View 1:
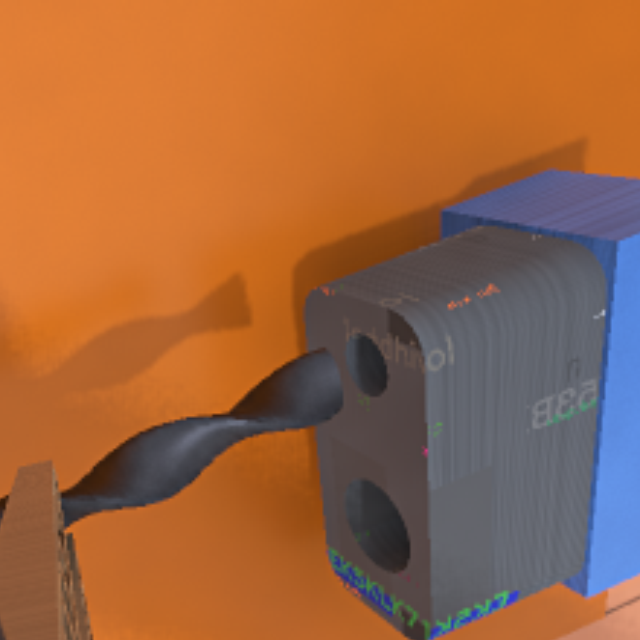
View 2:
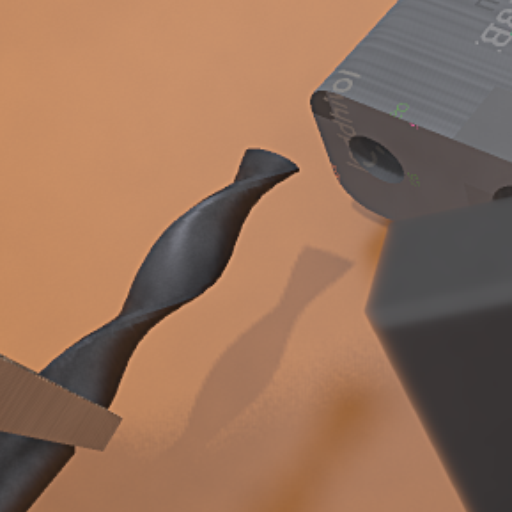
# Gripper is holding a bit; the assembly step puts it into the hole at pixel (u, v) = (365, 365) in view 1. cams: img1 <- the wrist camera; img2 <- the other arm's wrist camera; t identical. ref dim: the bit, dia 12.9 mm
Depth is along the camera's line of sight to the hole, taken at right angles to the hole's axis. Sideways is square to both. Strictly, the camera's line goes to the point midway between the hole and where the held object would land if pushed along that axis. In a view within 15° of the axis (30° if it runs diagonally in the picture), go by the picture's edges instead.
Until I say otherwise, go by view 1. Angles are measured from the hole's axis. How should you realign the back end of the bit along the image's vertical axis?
Tilt it up

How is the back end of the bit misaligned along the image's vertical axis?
Tilted down

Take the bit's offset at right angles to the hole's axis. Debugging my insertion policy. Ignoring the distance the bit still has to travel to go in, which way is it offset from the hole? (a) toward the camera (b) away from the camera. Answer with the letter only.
a

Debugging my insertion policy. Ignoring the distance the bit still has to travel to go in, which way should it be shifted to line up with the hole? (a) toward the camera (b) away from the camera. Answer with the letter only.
b

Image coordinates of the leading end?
x=331, y=379

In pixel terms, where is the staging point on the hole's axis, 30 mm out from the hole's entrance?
x=235, y=417

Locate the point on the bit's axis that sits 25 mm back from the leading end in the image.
x=213, y=436

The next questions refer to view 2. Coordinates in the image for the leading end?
x=272, y=160

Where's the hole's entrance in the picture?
x=376, y=159

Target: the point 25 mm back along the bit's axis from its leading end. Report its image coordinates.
x=189, y=258

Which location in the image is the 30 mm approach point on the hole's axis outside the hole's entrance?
x=283, y=270

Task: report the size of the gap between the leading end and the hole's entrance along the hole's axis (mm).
17.4

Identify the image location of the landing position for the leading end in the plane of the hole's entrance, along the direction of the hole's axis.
x=328, y=99

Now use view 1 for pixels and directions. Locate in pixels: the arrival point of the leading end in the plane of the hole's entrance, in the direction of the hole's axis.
x=413, y=347
